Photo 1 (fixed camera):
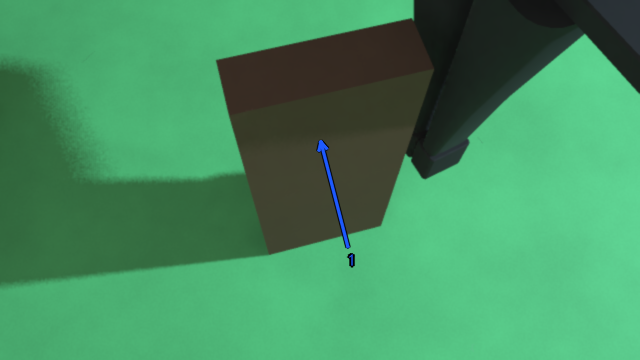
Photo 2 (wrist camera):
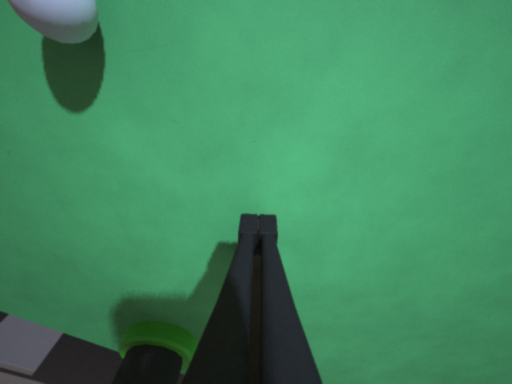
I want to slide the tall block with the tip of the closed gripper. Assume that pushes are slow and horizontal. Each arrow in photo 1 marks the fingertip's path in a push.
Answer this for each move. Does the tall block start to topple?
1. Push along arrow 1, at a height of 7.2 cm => Yes.
